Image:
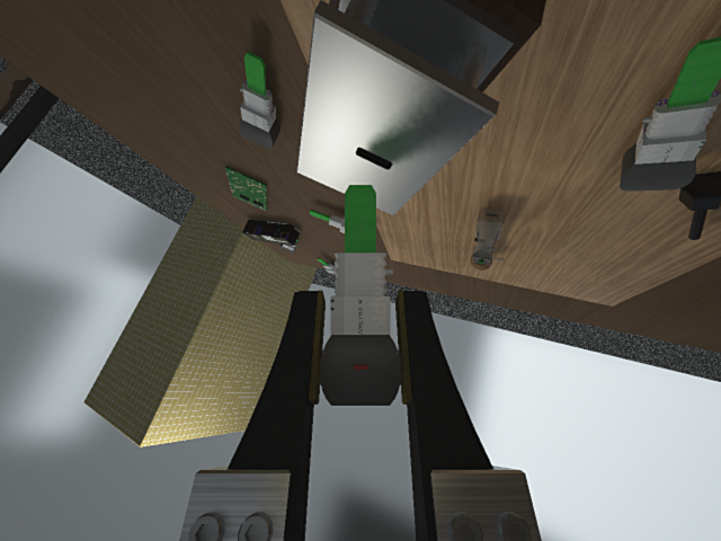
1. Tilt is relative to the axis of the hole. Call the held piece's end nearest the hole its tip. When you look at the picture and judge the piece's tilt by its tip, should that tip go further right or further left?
The tip should go further right.

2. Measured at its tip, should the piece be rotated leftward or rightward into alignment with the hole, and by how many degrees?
Rightward, 20°

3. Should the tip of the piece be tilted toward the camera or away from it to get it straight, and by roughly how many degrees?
Away from the camera, 9°

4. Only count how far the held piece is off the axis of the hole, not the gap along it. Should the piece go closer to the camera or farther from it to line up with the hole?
Closer

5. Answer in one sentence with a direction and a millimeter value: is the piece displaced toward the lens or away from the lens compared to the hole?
It is displaced 5.7 mm away from the lens.

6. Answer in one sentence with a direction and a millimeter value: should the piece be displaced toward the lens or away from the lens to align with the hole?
It should be displaced 5.7 mm toward the lens.

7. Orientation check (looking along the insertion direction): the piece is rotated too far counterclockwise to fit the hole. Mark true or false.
True

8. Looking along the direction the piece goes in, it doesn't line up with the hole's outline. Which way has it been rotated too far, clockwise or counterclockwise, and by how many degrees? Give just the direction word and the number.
counterclockwise 14

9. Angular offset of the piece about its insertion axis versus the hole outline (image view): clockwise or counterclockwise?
counterclockwise

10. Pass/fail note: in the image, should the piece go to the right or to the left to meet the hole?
To the right

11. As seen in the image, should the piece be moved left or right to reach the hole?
Right

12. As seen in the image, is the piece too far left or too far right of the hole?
Too far left
